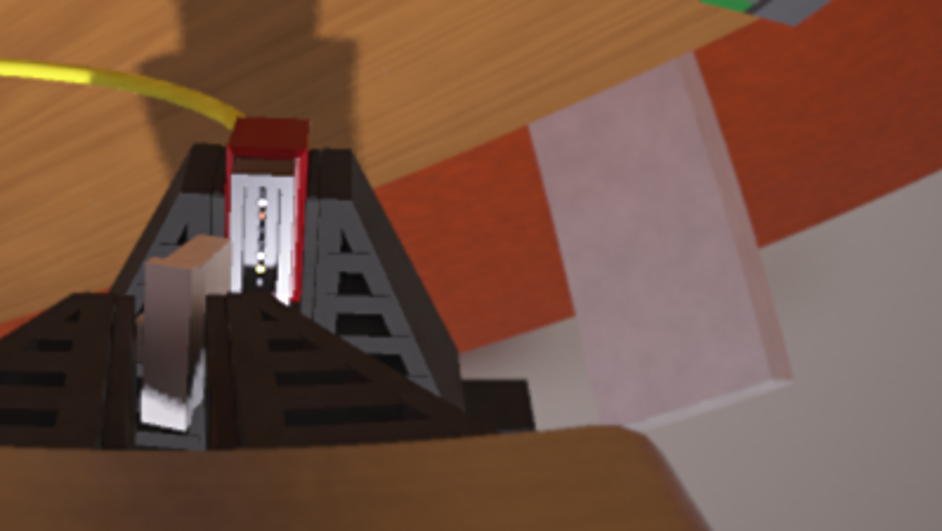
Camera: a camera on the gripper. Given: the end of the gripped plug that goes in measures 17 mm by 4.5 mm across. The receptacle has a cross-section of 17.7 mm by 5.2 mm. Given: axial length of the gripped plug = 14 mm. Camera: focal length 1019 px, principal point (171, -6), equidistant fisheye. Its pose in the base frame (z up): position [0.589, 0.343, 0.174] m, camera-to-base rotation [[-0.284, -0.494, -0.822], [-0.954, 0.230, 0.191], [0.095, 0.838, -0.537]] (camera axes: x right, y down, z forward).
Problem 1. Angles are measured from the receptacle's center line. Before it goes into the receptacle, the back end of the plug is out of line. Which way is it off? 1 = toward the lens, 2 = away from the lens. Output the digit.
1

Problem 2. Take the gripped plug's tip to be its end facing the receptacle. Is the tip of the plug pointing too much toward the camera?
No

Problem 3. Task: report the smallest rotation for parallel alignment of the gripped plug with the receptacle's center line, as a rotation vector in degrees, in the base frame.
[7, -9, -8]

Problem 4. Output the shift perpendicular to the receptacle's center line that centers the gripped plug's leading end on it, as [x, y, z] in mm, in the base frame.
[-1.8, -3.4, 2.2]

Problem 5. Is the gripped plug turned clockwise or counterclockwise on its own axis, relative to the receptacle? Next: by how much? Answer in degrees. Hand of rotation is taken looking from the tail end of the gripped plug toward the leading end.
0°

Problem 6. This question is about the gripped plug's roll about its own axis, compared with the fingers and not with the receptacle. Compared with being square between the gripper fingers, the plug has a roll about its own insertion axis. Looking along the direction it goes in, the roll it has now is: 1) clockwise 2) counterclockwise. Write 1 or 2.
1

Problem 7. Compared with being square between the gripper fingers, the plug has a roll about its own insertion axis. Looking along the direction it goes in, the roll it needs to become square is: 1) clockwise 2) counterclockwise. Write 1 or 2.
2

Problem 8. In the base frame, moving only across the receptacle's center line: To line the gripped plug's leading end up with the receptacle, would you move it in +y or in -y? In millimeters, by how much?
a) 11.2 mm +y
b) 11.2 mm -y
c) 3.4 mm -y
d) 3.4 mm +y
c

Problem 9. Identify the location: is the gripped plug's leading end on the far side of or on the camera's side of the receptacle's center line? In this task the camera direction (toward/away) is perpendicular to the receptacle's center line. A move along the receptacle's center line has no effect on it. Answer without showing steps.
camera's side

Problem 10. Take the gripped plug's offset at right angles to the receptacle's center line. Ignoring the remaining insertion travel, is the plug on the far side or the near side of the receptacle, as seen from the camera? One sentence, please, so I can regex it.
It is on the near side.

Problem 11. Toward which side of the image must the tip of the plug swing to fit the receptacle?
Left

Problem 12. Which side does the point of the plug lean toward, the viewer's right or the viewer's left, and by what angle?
The viewer's right, 14°

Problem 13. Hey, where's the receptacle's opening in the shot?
(260, 247)

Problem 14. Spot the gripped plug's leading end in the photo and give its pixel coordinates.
(212, 304)

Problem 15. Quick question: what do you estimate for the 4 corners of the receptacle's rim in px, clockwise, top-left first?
(243, 186), (281, 187), (276, 305), (239, 303)

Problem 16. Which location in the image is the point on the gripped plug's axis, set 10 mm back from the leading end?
(181, 334)

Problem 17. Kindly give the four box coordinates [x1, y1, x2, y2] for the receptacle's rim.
[239, 186, 281, 305]

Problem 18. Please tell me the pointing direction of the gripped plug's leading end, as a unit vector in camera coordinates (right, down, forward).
[0.37, -0.05, 0.93]

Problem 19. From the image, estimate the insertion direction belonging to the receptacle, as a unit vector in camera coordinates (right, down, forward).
[0.16, -0.16, 0.97]

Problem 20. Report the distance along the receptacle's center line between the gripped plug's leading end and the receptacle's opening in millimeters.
21.9 mm

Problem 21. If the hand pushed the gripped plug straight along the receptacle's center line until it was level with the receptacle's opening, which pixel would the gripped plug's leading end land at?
(231, 233)
